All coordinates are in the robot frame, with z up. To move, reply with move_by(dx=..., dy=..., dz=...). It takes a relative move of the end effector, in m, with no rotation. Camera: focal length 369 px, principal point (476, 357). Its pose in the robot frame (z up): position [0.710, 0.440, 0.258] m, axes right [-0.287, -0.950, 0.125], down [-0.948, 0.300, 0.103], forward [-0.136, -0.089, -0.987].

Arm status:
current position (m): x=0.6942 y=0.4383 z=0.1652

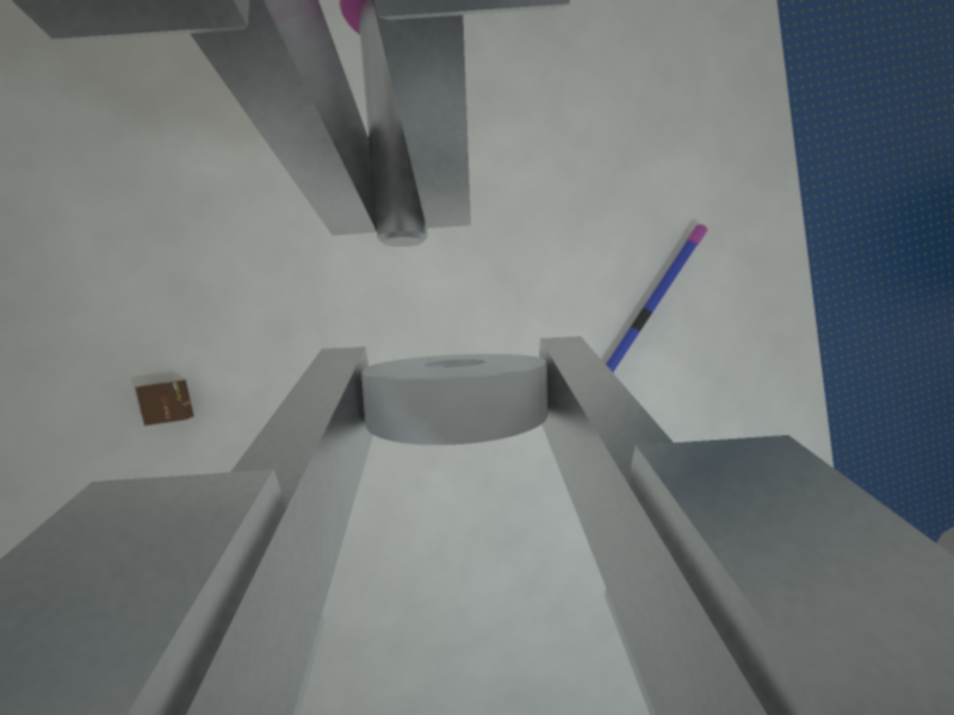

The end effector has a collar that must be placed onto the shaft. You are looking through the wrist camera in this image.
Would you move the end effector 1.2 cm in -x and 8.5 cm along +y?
move_by(dx=-0.0120, dy=0.0850, dz=0.0000)

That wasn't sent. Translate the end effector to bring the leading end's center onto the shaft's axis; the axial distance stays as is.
move_by(dx=0.0022, dy=0.0097, dz=-0.0037)
